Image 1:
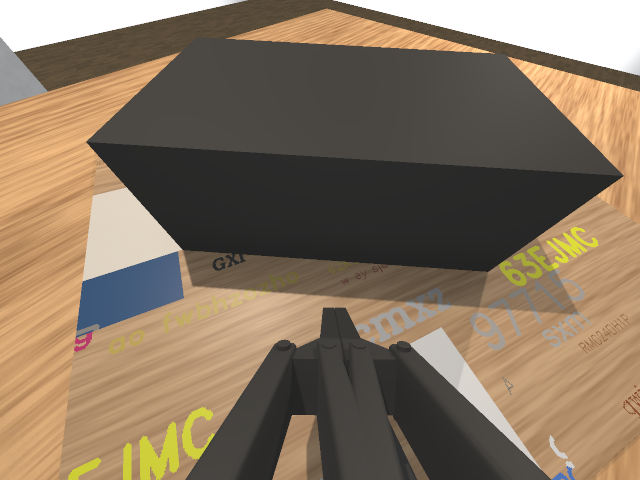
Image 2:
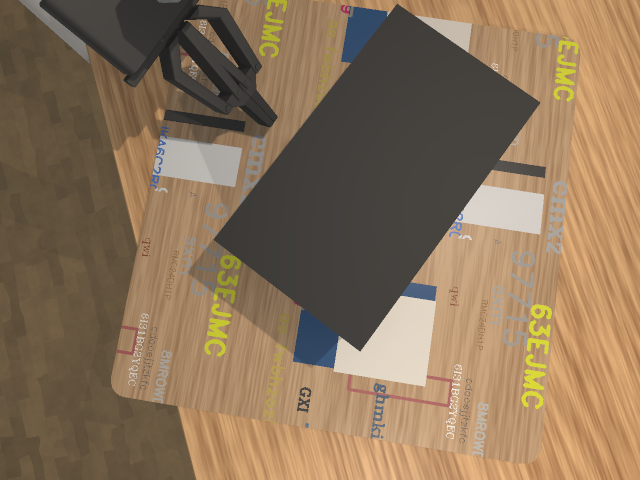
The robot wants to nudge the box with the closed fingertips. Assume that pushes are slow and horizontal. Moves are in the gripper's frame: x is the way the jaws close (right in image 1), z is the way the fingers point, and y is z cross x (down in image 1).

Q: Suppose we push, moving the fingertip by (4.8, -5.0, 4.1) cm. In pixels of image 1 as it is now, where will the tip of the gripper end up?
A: (402, 227)

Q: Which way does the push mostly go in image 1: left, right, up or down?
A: up

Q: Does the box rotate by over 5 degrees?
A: Yes
